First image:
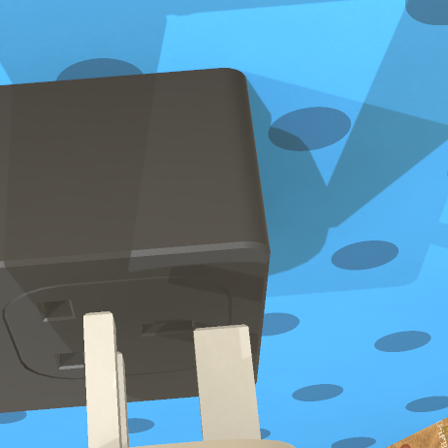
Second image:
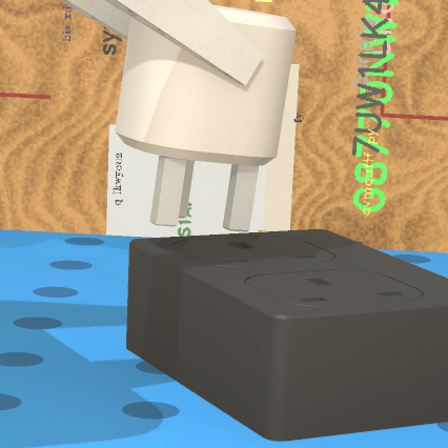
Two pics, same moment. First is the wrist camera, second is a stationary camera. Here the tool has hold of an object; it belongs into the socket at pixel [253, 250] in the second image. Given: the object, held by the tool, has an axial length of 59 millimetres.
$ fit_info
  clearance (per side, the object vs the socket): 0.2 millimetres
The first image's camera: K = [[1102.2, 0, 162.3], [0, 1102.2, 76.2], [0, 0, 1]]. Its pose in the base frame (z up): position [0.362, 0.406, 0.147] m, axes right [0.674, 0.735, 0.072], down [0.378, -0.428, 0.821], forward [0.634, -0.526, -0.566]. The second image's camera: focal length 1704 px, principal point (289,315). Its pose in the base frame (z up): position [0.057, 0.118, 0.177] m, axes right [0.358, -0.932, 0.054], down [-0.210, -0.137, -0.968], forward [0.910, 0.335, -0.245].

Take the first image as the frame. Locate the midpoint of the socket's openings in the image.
(121,332)

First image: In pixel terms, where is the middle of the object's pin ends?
(169,333)

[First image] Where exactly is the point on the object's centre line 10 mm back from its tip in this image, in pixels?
(175,402)

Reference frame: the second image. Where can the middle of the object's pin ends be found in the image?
(185,220)

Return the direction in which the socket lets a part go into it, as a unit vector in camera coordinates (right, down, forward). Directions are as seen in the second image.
[-0.05, 0.97, 0.24]

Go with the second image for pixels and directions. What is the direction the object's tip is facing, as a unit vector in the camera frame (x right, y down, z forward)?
[-0.15, 0.97, 0.19]

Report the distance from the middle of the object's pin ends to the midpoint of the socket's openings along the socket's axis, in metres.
0.0077

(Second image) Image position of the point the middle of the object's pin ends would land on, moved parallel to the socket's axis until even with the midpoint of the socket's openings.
(184,248)

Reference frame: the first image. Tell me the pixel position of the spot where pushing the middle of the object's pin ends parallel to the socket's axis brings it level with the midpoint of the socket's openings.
(165,284)

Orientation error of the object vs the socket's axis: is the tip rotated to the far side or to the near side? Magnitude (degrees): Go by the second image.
2.8° to the near side

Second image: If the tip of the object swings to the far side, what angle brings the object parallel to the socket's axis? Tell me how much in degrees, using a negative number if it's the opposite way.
2.8

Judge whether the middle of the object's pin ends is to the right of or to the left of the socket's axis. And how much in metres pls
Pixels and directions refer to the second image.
0.0193 m left

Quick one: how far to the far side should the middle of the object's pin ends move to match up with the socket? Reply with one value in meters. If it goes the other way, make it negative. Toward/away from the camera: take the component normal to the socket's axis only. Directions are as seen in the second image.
0.0010

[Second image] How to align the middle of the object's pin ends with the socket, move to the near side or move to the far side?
Far side

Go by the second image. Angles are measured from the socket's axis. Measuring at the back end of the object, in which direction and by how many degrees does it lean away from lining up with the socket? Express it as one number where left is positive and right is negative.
-5.8°

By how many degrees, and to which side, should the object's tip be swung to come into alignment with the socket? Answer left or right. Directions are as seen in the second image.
5.8 degrees, right
